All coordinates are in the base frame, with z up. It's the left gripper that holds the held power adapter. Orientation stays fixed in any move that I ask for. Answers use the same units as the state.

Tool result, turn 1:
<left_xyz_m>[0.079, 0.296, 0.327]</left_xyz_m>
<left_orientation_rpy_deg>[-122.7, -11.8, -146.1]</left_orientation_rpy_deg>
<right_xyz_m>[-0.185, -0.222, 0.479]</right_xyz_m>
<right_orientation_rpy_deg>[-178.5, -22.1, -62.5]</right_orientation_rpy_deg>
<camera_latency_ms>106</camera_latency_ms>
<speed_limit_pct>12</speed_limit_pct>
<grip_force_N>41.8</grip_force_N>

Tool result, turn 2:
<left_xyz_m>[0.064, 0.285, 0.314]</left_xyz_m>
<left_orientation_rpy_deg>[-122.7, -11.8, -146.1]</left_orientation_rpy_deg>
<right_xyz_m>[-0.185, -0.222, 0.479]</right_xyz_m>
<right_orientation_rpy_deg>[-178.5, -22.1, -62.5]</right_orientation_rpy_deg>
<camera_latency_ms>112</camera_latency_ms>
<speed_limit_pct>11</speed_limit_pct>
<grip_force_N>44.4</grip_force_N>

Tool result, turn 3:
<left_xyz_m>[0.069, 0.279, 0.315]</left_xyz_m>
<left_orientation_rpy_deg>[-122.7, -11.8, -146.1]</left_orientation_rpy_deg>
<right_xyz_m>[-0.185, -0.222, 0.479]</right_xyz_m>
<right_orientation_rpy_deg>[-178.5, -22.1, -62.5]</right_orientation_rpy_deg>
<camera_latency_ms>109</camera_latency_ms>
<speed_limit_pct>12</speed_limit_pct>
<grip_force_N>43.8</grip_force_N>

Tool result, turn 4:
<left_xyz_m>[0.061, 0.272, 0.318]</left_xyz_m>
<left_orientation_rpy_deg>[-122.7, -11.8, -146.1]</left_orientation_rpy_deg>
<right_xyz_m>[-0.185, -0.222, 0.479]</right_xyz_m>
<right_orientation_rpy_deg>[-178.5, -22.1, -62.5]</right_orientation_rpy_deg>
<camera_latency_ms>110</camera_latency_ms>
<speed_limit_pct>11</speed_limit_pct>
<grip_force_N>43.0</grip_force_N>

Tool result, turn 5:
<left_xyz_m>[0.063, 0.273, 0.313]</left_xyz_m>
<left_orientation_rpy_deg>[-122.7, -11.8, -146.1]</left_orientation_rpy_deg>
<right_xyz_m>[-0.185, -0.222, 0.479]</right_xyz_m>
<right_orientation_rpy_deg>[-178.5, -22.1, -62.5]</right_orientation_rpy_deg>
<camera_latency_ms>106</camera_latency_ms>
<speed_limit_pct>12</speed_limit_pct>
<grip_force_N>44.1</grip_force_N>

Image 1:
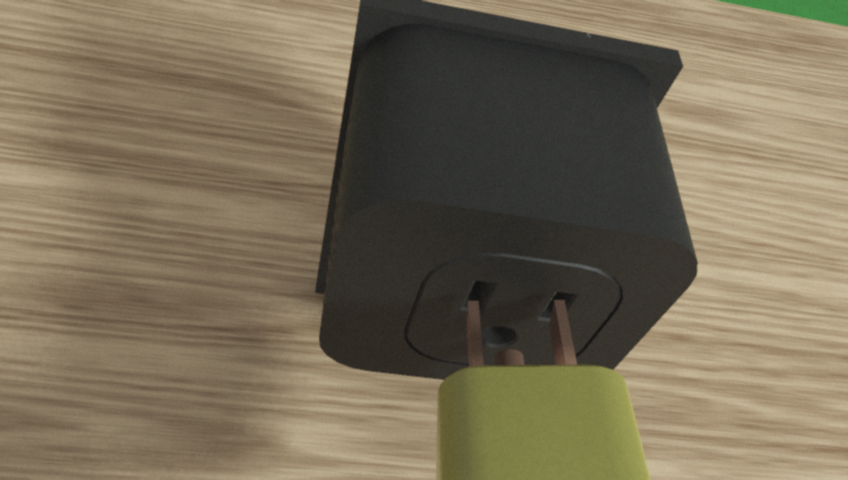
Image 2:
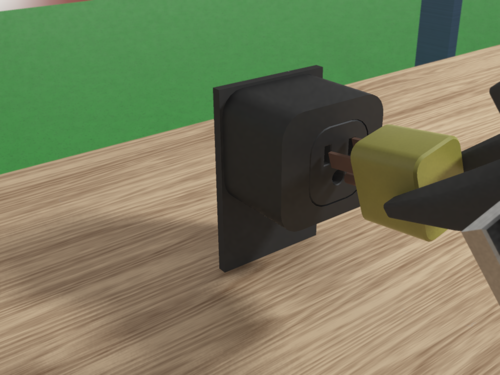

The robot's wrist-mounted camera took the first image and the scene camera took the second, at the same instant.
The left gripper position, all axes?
[0.063, 0.273, 0.313]
